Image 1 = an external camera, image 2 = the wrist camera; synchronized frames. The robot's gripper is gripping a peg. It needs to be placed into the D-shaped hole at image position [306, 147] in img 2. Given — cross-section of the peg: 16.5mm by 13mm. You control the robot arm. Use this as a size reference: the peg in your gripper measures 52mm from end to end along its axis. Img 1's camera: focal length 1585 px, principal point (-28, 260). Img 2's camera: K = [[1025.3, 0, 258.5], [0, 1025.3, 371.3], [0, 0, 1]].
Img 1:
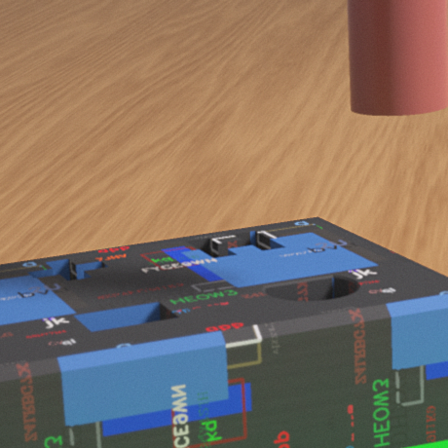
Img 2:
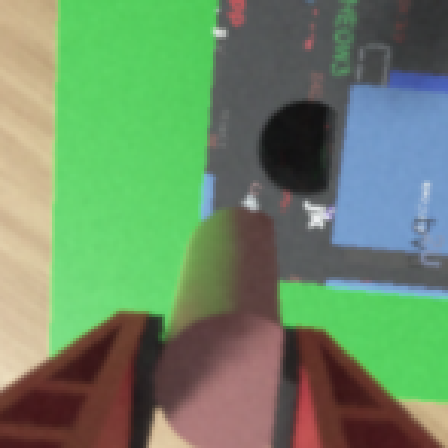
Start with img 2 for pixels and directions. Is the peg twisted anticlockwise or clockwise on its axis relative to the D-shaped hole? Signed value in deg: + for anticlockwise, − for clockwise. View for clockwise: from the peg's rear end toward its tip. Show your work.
Across its tip, its midline runs from (197, 255) to (281, 263)
Matched to the D-shaped hole, that would run from (197, 255) to (281, 263)
So it's rolled about 0°
Answer: 0
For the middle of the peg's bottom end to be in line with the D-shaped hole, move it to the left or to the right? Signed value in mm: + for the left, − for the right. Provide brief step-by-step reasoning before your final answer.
Tip at (239, 259), D-shaped hole at (306, 147)
Gap along the axis ≈ 33.5 mm
Pushed straight in, it lands at (241, 212)
Its miss has a component of 65.0 px to the left
Scale that way ≈ 5.5 px/mm
Offset = 65.0 / 5.5 = 11.8 mm
Answer: -11.8
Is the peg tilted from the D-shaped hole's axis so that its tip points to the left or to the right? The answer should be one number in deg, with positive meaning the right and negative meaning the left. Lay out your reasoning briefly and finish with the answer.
Tip at (239, 259)
50 mm back along its center line: (233, 378)
If it were straight, that would be at (233, 379)
The difference has a component of 0.1 px to the right
At about 9.26 px/mm, that's 0.1 / 9.26 = 0.0 mm
Its rear end leans asin(0.0 / 50) = 0° that way
Answer: 0
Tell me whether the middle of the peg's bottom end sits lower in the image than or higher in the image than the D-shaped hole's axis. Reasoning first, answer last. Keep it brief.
Tip at (239, 259), D-shaped hole at (306, 147)
Gap along the axis ≈ 33.5 mm
Pushed straight in, it lands at (241, 212)
Its miss has a component of 64.8 px toward the bottom of the picture
Scale that way ≈ 5.5 px/mm
Offset = 64.8 / 5.5 = 11.8 mm
Answer: lower
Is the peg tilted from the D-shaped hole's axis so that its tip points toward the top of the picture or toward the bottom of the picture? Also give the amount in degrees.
0°
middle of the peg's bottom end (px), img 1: (399, 107)
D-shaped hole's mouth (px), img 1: (310, 287)
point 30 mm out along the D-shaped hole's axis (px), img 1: (305, 127)
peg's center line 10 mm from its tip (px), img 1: (397, 49)
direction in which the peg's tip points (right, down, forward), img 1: [0.09, 0.96, 0.26]
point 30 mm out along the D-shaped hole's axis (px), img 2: (316, 178)
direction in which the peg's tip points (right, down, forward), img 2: [-0.01, -0.36, 0.93]
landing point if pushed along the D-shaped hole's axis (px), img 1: (402, 290)
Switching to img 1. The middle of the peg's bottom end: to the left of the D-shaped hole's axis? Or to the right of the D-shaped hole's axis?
right
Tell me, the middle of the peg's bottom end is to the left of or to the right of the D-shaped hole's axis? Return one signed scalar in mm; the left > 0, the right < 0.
-16.3
